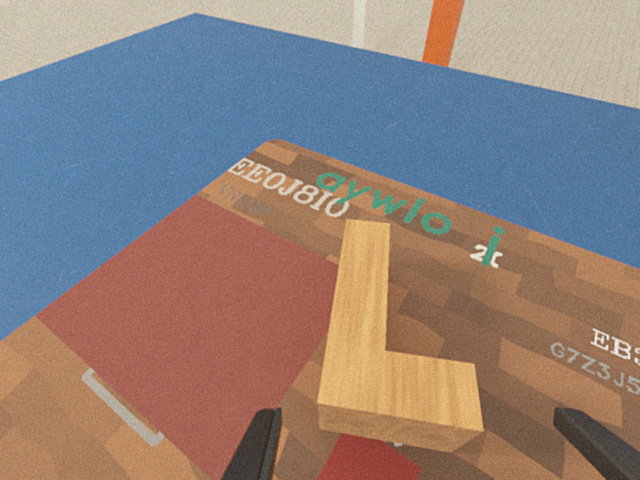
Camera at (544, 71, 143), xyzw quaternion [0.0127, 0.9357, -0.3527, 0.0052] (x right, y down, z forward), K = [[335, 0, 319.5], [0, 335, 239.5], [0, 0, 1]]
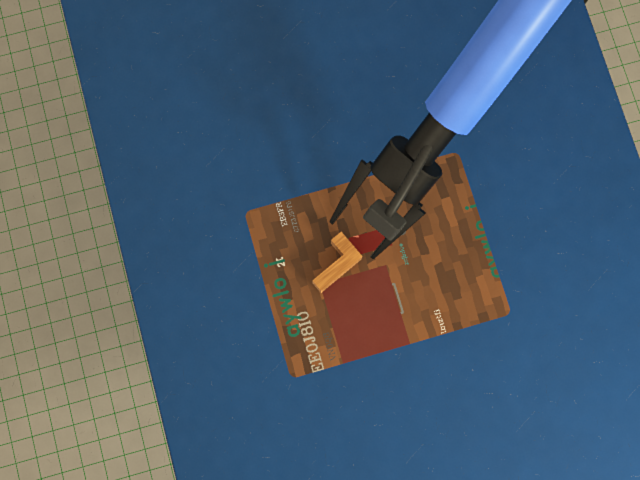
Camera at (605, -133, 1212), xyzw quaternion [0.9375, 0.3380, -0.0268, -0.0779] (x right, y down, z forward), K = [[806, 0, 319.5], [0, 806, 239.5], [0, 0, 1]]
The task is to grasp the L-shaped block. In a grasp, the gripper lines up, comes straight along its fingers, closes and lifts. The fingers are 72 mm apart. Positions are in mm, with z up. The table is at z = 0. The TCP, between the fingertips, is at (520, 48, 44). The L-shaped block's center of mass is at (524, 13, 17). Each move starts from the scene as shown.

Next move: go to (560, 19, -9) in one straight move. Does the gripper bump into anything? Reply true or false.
true

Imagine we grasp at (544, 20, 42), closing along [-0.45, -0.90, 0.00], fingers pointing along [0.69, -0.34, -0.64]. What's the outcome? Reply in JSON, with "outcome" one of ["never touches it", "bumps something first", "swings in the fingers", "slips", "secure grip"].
{"outcome": "never touches it"}

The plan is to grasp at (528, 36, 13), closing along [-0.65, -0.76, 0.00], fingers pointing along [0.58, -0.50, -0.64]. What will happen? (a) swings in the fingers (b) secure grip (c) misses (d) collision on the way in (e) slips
b
